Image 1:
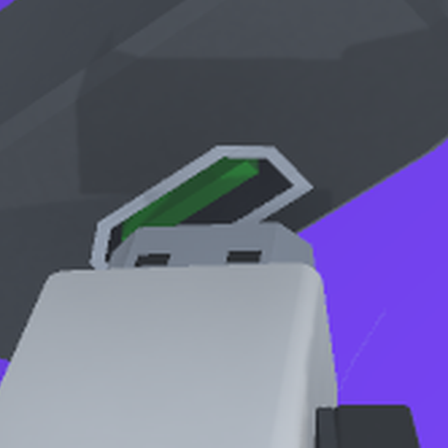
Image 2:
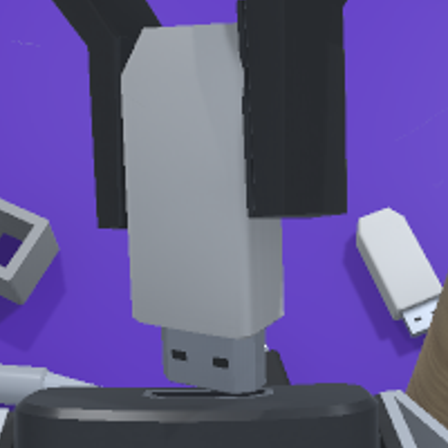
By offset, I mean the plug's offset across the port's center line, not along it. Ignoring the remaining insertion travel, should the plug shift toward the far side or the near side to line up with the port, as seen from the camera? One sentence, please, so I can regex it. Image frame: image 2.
It should shift toward the near side.
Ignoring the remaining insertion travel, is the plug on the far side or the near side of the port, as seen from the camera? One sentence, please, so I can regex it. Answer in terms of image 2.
It is on the far side.
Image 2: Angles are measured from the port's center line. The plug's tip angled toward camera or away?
away
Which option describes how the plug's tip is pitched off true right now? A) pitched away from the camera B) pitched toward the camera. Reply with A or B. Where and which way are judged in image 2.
A
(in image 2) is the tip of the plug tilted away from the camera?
yes
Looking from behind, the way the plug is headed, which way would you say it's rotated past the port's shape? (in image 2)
Clockwise.
